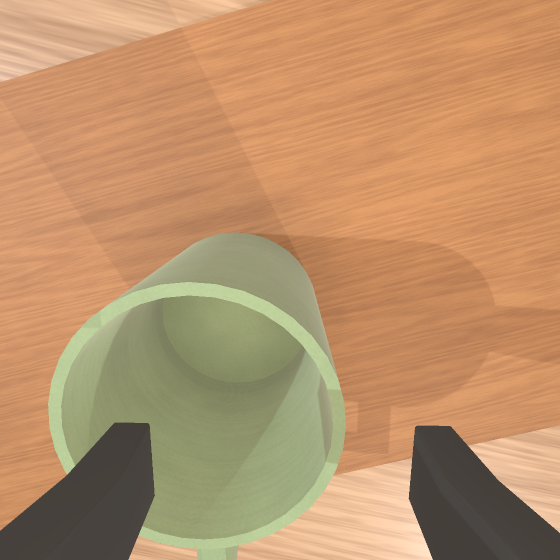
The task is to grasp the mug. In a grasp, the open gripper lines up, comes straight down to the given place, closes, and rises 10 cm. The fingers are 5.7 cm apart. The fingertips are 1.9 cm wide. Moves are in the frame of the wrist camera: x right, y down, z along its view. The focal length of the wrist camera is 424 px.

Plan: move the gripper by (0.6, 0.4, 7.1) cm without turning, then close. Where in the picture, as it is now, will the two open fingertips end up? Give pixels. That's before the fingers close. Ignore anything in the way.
(223, 393) and (370, 395)

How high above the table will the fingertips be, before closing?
5.6 cm

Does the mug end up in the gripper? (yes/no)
yes

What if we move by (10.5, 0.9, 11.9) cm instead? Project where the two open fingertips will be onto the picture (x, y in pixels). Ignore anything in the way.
(432, 377) and (547, 378)

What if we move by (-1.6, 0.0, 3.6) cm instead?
(134, 410) and (320, 412)

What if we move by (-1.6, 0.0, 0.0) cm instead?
(77, 461) and (336, 463)
